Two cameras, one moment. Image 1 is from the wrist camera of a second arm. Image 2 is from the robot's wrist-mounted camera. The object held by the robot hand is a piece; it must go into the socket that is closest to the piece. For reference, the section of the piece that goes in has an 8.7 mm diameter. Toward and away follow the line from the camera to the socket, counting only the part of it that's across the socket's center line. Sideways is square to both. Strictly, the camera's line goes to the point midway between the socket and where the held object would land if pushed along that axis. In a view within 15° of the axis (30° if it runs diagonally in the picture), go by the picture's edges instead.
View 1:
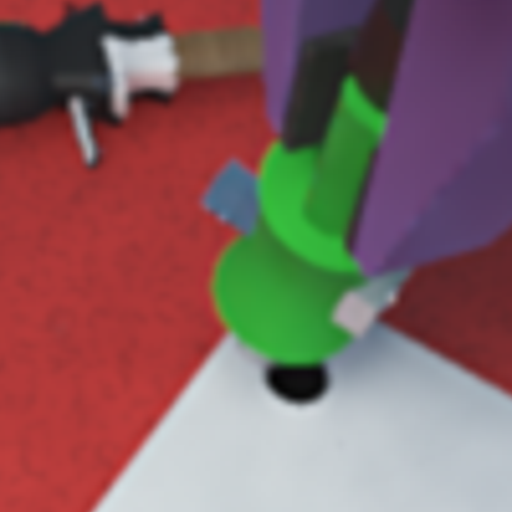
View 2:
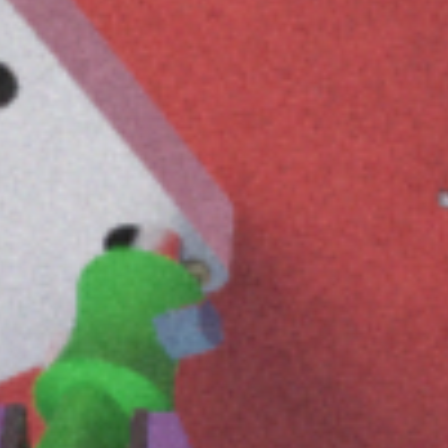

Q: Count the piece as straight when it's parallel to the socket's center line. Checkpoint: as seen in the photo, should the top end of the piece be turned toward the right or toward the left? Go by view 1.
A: left

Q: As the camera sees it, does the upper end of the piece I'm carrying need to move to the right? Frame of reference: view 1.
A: No

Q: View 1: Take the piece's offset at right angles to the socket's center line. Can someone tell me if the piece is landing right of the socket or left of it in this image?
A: It's landing left of it.

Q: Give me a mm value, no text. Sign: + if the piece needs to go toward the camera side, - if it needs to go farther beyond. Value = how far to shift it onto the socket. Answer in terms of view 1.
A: 1.4

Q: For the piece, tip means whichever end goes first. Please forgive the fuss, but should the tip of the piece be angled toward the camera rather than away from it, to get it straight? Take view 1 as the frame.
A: Yes
